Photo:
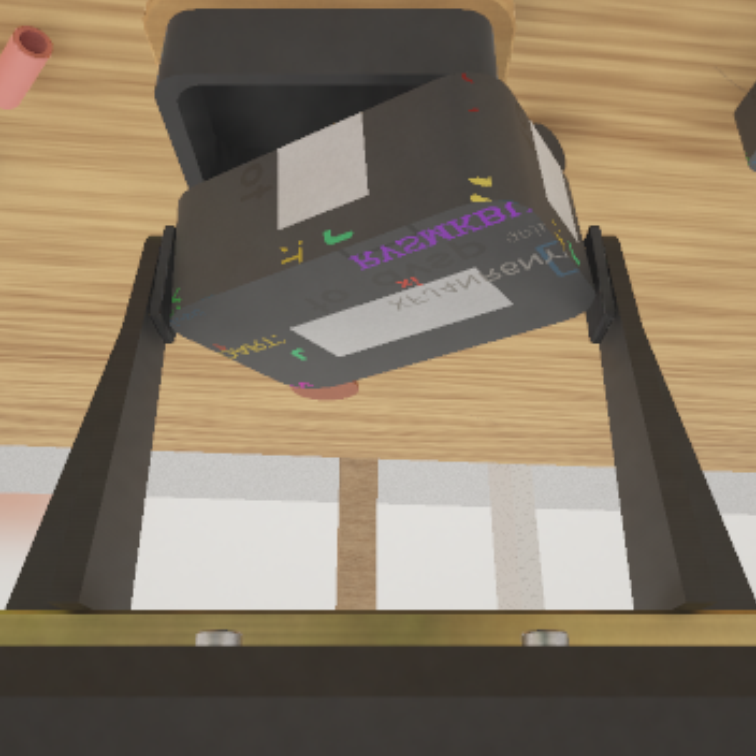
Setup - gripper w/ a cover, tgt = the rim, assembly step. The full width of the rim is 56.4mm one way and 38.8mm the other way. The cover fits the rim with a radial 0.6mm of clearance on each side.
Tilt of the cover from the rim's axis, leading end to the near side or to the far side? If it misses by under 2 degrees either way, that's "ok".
ok

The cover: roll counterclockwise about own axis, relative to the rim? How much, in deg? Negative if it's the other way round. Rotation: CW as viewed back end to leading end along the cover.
29

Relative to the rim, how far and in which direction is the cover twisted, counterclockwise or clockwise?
It's twisted 29° counterclockwise.

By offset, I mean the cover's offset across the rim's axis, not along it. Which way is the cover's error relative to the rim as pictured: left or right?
Right

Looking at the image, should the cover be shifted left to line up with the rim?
Yes

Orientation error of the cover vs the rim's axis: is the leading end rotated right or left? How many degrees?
4 degrees left

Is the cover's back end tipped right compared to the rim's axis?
Yes

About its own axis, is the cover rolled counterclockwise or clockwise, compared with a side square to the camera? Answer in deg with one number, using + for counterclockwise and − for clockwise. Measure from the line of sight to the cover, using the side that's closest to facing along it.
27

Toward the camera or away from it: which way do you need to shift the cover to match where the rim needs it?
Toward

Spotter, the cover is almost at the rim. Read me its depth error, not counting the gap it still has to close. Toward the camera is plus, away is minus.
-2.3 mm

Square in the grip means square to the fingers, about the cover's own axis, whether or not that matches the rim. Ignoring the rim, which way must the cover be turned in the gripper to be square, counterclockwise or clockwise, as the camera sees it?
It must be turned clockwise in the gripper.

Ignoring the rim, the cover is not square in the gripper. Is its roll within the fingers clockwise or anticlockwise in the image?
Anticlockwise

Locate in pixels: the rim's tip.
(331, 150)

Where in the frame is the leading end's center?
(376, 199)

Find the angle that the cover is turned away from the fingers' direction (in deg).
5

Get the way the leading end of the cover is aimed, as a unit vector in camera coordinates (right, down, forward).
[-0.08, -0.86, 0.50]

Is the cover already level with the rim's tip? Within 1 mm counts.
No

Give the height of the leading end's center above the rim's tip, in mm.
8.8

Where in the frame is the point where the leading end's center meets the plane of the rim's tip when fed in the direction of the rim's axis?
(376, 159)

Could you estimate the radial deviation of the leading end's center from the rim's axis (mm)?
8.4
